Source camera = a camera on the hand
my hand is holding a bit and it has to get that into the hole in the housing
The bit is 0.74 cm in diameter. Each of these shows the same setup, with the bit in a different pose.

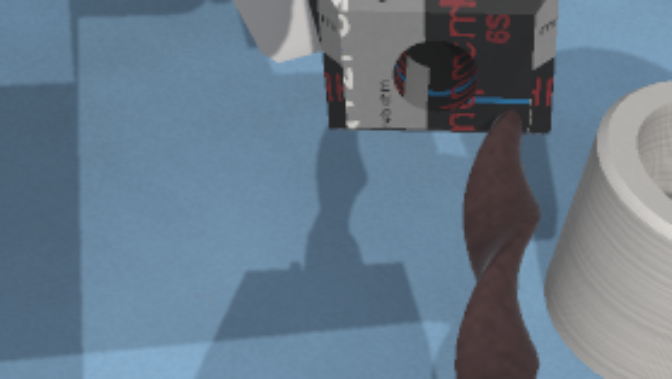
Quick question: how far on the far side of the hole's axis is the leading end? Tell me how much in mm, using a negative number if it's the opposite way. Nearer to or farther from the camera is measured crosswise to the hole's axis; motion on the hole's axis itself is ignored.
+7

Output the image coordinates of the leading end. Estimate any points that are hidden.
[504, 139]

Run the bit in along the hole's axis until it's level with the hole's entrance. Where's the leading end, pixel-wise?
[504, 138]

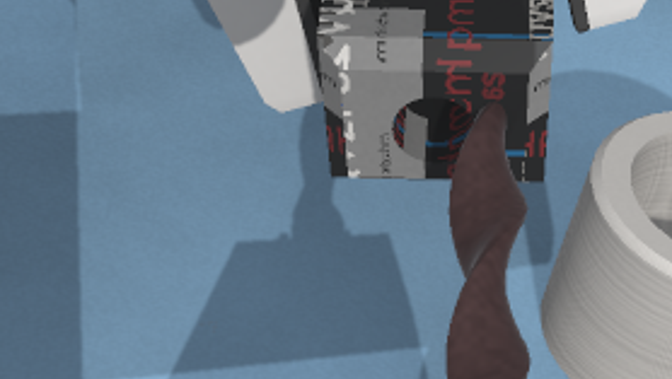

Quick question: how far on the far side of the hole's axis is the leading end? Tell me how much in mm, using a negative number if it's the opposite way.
0

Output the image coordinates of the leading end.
[488, 131]

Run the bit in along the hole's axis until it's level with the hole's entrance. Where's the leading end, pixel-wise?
[488, 130]

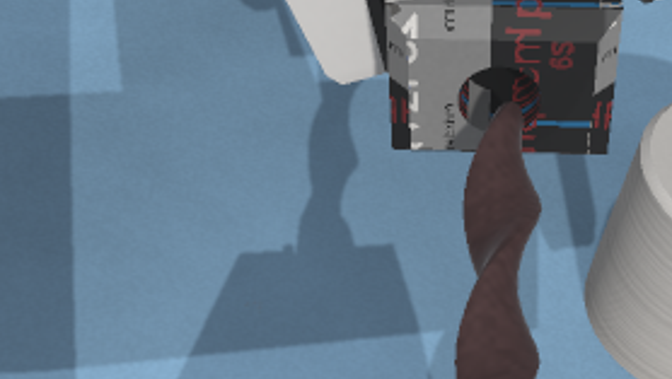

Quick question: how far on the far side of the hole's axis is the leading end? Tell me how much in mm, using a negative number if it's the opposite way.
+2

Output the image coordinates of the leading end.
[505, 131]

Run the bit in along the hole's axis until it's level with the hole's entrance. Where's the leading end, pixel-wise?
[505, 116]

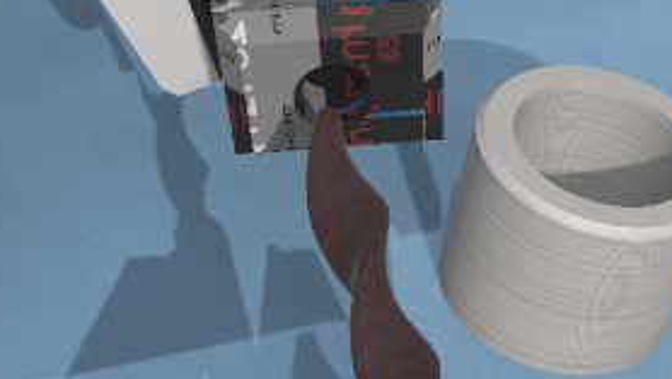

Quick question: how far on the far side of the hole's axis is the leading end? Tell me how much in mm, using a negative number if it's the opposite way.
-2

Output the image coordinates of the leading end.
[325, 136]

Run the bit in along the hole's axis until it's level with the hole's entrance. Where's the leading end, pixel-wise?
[321, 85]

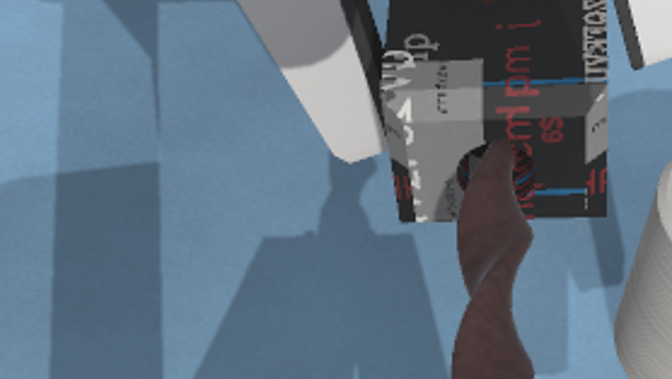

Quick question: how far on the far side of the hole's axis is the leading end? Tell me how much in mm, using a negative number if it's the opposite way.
-1

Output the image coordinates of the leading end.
[496, 168]

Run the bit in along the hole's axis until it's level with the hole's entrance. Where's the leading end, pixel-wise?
[496, 164]

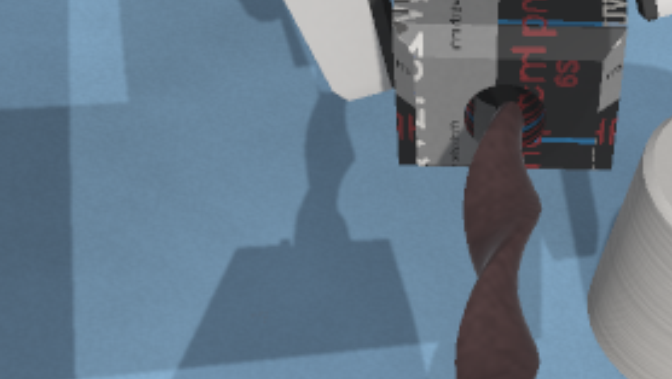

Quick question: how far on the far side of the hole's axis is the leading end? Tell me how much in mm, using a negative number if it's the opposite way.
0

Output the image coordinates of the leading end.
[505, 131]

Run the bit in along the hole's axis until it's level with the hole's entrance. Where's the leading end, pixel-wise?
[505, 118]

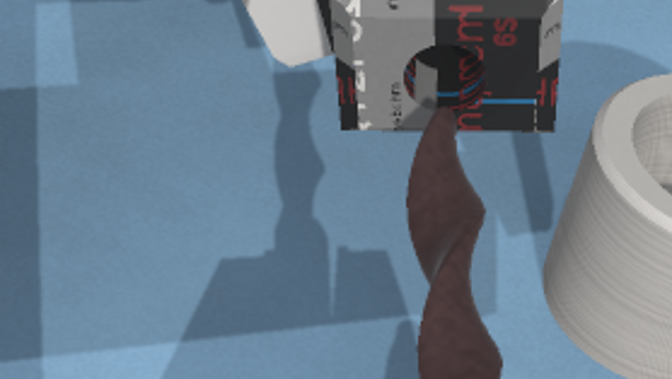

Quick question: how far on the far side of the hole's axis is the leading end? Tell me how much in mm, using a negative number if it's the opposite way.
+3

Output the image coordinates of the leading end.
[439, 136]

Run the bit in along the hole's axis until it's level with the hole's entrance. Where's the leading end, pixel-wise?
[440, 104]

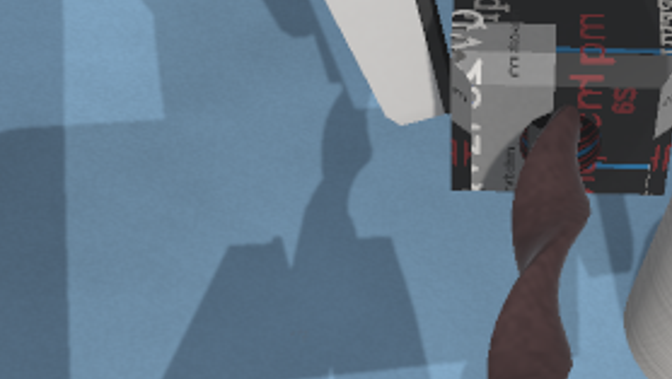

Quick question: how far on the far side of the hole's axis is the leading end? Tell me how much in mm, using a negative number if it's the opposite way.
-2

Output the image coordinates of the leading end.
[562, 134]

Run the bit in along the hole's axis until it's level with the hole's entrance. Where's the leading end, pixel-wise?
[562, 131]
